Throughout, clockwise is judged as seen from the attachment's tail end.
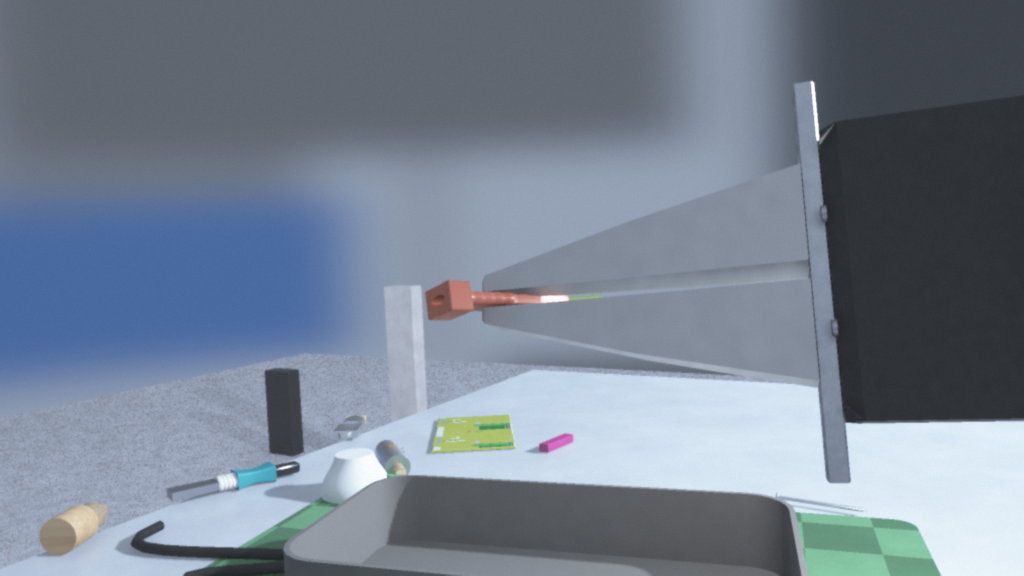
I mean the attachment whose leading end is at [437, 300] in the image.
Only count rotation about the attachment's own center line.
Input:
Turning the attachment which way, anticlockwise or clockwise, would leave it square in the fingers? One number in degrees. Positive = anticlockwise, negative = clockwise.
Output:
6.0
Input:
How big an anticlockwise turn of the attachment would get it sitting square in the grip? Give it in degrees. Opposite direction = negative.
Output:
6.0
